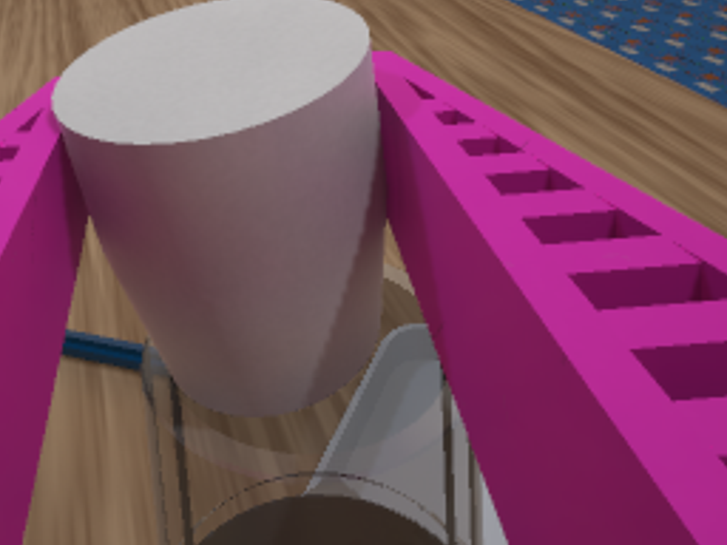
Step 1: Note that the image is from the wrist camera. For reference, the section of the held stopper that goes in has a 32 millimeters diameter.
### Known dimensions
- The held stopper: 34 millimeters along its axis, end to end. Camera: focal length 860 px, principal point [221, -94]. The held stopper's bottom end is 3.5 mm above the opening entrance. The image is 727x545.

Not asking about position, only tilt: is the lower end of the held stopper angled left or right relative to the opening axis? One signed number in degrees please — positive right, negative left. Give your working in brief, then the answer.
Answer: Lower end at [271, 326]
30 mm back along its center line: [217, 93]
If it were straight, that would be at [253, 79]
The difference has a component of 35.9 px left
At about 9.22 px/mm, that's 35.9 / 9.22 = 3.9 mm
Its back end leans asin(3.9 / 30) = 7° that way, so its lower end points right
=> 7

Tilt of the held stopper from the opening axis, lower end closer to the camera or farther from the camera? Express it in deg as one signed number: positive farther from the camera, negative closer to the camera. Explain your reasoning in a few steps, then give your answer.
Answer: If it were straight, the held stopper would be seen about 54° from end-on
It's seen about 50° from end-on
Its back end leans 54 - 50 = 4° closer to the camera, so its lower end points farther from the camera
=> 4

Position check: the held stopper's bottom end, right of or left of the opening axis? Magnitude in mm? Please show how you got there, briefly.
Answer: Lower end at [271, 326], opening at [306, 343]
Gap along the axis ≈ 3.5 mm
Pushed straight in, it lands at [273, 353]
Its miss has a component of 33.3 px left
Scale that way ≈ 8.57 px/mm
Offset = 33.3 / 8.57 = 3.9 mm
=> 3.9 mm left

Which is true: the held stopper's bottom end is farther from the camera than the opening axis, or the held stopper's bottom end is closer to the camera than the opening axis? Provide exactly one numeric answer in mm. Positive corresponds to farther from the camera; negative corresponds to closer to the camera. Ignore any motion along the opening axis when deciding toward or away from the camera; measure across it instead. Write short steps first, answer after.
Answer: Lower end at [271, 326], opening at [306, 343]
Gap along the axis ≈ 3.5 mm
Pushed straight in, it lands at [273, 353]
Its miss has a component of 8.3 px closer to the camera
Scale that way ≈ 5.82 px/mm
Offset = 8.3 / 5.82 = 1.4 mm
=> -1.4
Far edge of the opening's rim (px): [298, 262]
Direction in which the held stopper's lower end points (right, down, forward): [0.21, 0.95, 0.24]
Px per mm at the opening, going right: 8.5
